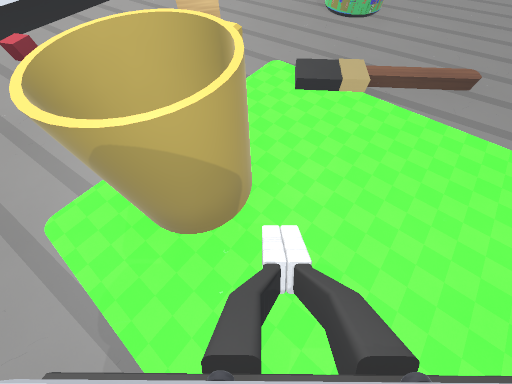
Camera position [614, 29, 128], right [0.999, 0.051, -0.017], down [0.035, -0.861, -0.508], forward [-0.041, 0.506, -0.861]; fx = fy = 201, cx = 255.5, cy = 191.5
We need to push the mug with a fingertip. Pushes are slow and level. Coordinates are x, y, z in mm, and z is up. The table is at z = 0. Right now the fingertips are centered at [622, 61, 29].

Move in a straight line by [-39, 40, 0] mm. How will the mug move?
It slides along with almost no turn.

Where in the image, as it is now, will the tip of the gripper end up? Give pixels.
[214, 172]

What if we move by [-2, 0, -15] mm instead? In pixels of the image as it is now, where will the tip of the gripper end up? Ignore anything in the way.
[274, 247]

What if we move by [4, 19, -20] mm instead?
[282, 219]
